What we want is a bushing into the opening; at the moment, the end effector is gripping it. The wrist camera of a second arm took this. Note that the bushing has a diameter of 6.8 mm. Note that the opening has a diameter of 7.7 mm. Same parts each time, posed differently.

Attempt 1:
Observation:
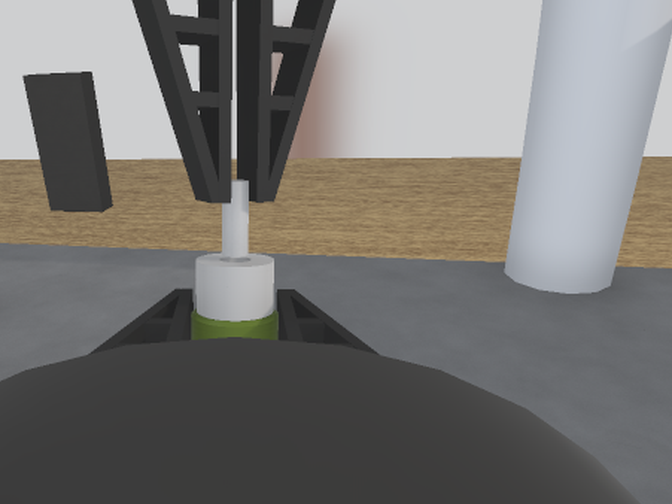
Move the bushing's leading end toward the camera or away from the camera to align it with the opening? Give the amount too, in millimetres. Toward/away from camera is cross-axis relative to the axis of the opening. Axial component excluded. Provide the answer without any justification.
0.0 mm

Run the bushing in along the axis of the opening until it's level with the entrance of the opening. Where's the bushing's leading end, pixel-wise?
(235, 259)

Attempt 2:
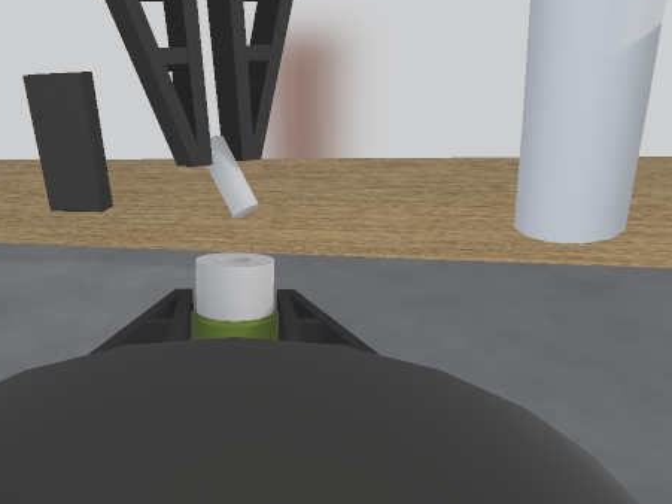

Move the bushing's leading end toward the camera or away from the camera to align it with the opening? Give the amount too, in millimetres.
Away, 6.8 mm

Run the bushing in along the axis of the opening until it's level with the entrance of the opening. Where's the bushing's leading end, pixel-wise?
(245, 264)

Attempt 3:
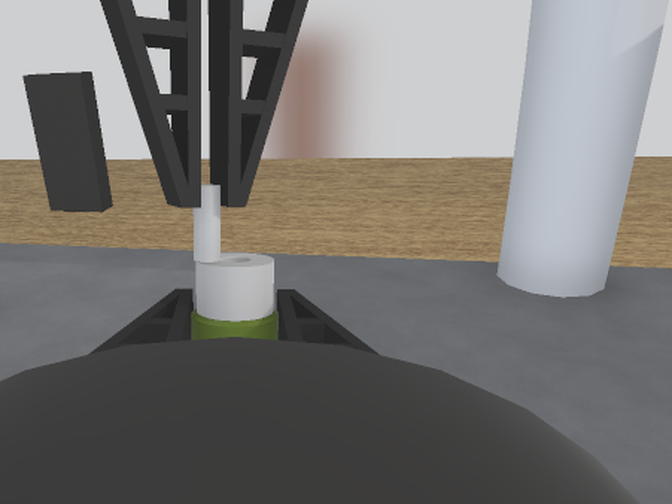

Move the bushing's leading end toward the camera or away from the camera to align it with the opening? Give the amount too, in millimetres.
Away, 2.2 mm

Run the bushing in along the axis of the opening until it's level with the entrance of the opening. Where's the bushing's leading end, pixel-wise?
(207, 260)

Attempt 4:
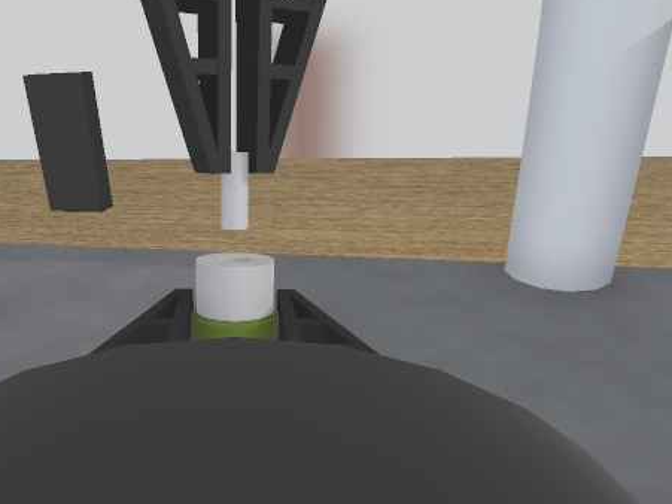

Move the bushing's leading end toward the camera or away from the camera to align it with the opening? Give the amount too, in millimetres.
0.0 mm

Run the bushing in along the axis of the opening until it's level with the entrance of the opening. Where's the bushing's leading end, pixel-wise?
(234, 259)

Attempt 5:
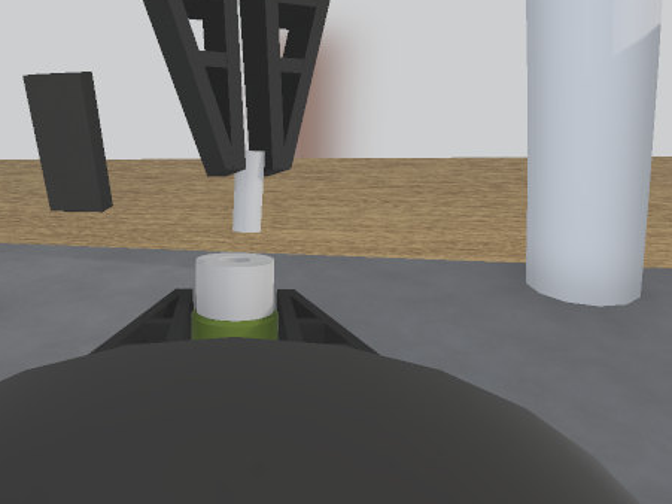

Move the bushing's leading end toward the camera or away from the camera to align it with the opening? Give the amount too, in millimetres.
Away, 6.5 mm

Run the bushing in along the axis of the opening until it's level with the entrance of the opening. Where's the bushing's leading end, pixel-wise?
(246, 264)

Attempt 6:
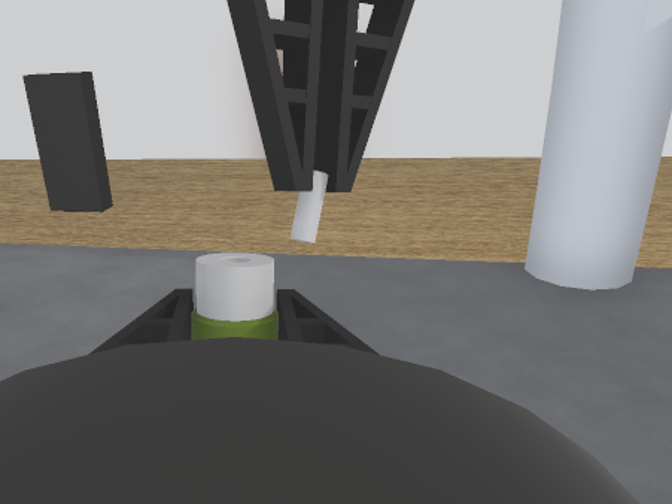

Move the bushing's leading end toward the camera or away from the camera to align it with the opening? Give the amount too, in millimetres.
Toward, 10.4 mm

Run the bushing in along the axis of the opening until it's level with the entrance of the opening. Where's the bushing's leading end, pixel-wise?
(302, 253)
